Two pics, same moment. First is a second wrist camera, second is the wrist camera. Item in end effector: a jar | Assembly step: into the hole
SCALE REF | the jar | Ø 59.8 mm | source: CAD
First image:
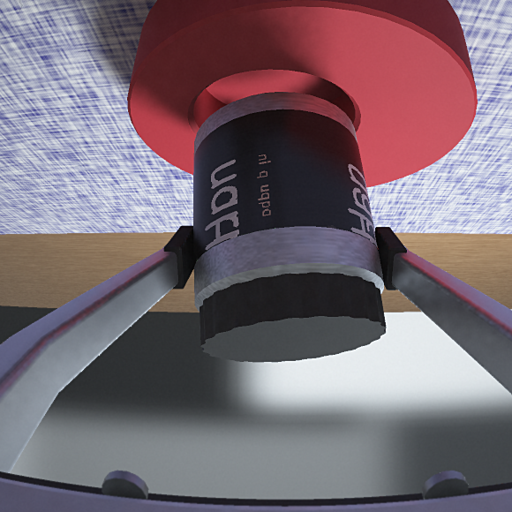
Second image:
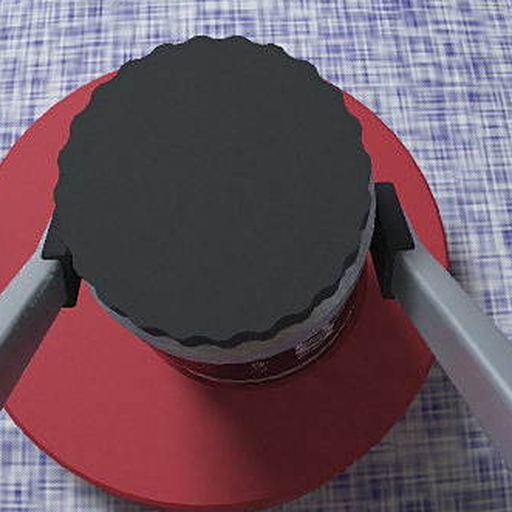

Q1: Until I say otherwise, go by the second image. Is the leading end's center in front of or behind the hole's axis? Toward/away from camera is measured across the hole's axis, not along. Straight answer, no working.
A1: In front
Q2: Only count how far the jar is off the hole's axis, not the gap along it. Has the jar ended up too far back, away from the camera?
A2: No
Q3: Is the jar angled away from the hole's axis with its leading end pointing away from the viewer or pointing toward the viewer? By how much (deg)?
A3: Away, 8°
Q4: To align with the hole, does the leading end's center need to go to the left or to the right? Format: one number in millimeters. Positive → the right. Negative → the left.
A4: 0
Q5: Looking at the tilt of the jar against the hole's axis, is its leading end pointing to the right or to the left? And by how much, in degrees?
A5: Right, 5°
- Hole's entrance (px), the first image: (274, 122)
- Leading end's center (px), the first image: (274, 142)
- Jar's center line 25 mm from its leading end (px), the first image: (280, 200)
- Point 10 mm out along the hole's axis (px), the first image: (273, 144)
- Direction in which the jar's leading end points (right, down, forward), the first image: [-0.10, -0.91, 0.40]
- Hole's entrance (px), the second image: (245, 270)
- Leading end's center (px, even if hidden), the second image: (244, 268)
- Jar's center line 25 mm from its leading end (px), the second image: (235, 246)
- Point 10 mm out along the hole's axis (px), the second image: (246, 257)
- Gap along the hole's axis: 11 mm
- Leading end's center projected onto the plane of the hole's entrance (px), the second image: (244, 282)
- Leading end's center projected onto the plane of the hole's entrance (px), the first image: (275, 117)
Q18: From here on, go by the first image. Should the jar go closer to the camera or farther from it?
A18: Farther
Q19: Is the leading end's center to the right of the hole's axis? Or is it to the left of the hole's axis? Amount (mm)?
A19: Right, 1 mm
